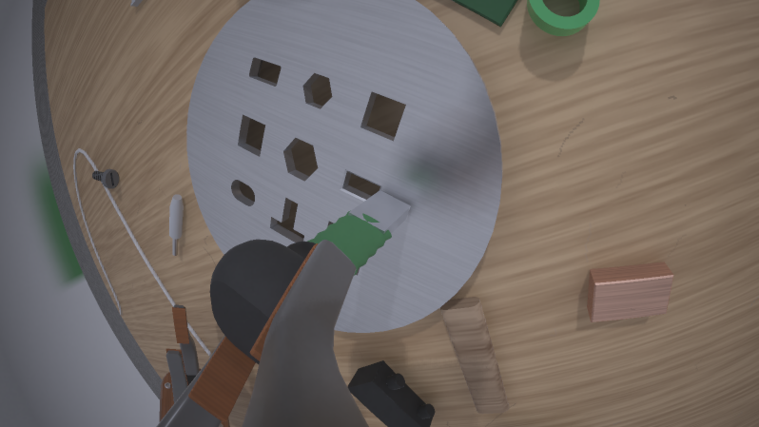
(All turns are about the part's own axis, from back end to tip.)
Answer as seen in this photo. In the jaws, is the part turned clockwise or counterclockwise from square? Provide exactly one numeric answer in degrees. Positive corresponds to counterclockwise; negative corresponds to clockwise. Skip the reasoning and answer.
27.8
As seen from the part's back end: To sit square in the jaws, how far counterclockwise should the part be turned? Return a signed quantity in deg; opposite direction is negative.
-27.8
